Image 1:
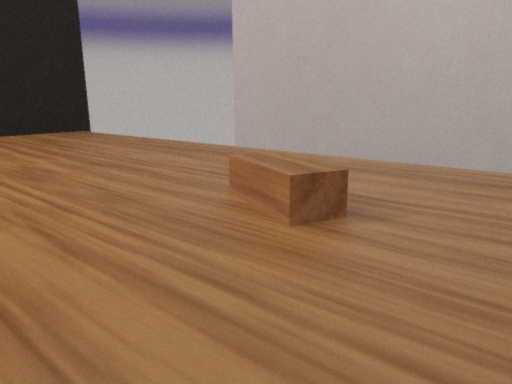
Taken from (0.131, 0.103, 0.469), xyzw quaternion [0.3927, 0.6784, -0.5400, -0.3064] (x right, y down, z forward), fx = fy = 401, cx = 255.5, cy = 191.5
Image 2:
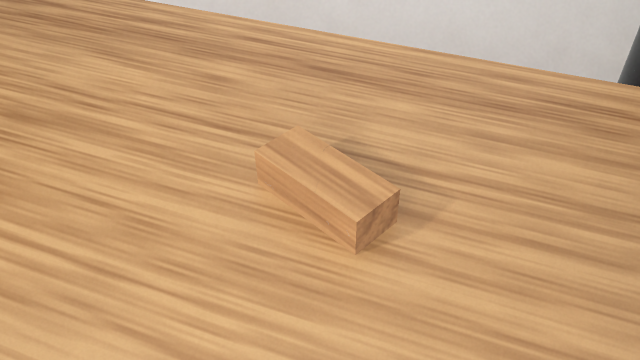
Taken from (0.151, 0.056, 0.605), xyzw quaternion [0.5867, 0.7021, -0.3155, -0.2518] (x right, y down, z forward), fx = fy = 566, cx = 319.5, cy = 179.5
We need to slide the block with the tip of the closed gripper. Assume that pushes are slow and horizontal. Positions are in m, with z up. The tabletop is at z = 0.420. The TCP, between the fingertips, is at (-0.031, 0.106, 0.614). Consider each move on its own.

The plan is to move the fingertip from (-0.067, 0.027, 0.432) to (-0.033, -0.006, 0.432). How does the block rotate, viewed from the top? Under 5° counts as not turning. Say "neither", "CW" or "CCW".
CCW

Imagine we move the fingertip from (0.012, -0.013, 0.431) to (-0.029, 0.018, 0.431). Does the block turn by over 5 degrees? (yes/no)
no

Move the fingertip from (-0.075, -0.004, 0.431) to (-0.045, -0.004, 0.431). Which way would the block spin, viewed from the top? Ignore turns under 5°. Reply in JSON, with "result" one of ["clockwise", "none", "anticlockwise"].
{"result": "anticlockwise"}

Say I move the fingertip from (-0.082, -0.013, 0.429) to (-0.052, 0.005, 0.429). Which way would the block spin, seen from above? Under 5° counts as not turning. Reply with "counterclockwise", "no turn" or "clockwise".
no turn

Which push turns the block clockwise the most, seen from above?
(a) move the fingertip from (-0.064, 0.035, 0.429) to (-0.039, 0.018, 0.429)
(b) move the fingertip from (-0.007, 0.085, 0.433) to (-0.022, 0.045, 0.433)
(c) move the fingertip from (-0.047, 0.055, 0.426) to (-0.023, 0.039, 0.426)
(c)

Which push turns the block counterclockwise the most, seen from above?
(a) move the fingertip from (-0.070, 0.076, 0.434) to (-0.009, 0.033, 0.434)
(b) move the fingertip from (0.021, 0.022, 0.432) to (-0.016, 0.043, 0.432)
(b)
